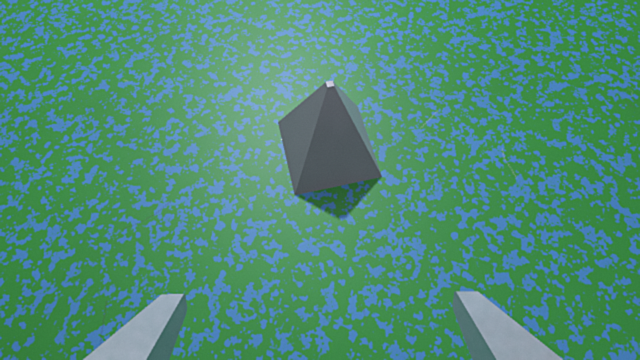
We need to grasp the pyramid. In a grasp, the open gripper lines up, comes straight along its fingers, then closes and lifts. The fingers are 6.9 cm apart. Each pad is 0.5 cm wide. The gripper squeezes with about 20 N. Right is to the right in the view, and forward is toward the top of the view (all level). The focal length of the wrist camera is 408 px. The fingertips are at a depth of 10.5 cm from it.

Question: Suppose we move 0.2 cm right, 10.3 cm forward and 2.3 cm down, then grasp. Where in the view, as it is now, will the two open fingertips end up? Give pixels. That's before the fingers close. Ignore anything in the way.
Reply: [242, 62] and [404, 61]

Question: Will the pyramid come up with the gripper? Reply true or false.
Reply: false

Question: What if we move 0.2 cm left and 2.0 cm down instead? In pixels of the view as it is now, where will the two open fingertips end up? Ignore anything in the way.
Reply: [197, 314] and [426, 311]

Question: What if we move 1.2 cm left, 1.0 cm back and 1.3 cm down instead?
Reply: [152, 346] and [403, 344]

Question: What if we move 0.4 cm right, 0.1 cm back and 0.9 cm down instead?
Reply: [209, 309] and [459, 307]

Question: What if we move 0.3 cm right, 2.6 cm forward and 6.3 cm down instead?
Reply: [246, 267] and [409, 265]

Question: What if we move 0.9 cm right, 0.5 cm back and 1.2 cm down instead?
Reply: [229, 326] and [475, 324]

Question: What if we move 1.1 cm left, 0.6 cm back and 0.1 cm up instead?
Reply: [135, 323] and [412, 320]

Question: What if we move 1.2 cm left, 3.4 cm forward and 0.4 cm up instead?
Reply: [158, 178] and [397, 176]
